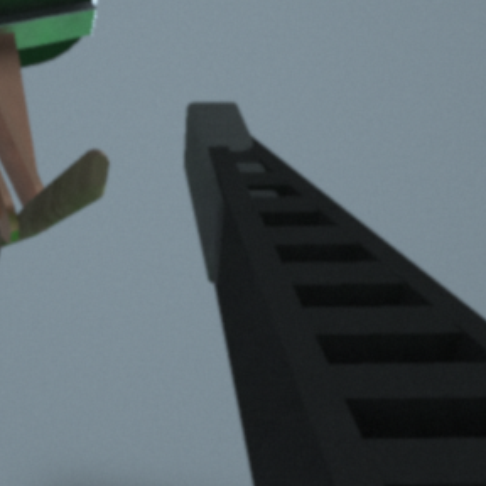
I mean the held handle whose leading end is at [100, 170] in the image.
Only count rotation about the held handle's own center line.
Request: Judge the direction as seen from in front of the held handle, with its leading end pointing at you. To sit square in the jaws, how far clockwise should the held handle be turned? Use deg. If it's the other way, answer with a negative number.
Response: -30
